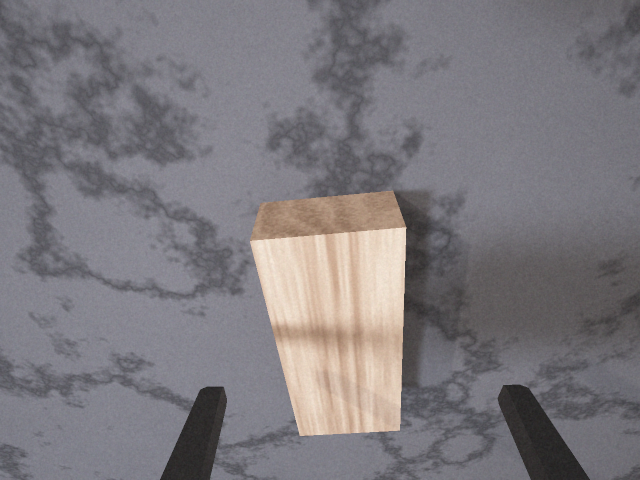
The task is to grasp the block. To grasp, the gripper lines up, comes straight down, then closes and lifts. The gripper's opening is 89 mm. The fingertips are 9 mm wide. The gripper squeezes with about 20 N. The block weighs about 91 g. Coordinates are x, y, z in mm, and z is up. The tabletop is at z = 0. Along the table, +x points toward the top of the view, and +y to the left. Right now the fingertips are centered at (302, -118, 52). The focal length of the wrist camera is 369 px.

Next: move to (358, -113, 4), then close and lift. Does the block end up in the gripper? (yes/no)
no

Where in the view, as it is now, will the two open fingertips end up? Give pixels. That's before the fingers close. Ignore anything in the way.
(217, 173) and (472, 170)

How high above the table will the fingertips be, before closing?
4 mm
